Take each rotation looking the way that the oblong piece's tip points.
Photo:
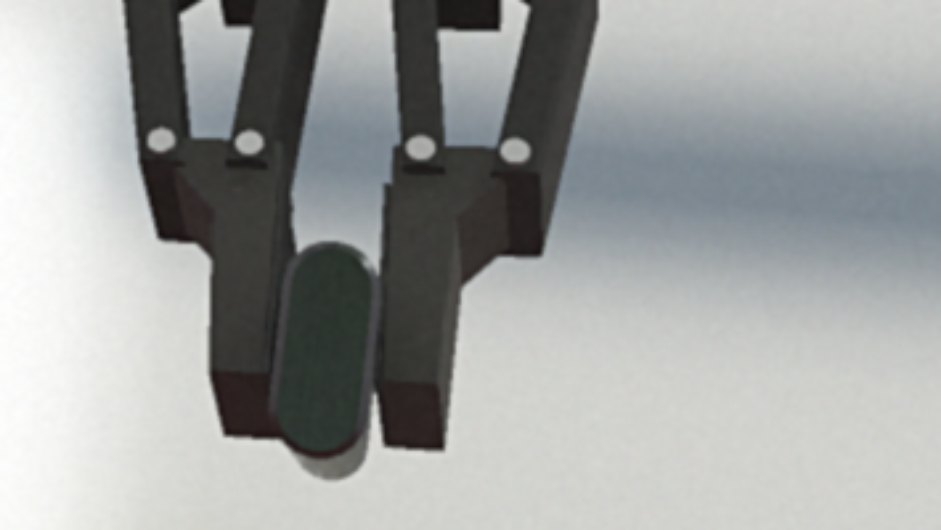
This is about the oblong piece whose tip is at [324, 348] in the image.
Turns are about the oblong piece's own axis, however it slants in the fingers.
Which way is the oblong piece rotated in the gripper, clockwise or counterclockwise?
counterclockwise

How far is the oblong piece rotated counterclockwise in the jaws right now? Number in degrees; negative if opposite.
+5
